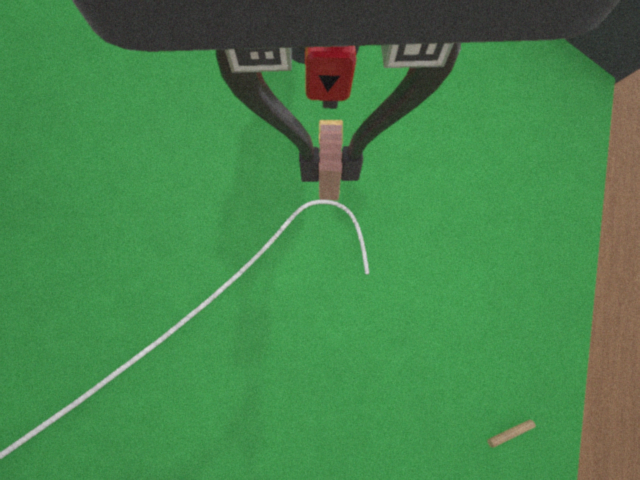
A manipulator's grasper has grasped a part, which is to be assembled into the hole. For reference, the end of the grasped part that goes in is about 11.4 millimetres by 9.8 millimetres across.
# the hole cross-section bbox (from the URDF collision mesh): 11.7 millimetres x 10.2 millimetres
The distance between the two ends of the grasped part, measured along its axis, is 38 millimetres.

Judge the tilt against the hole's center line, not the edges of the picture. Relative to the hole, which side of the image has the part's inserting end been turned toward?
Right

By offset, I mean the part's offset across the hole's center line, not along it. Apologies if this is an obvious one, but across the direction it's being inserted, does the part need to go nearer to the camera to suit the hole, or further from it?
nearer
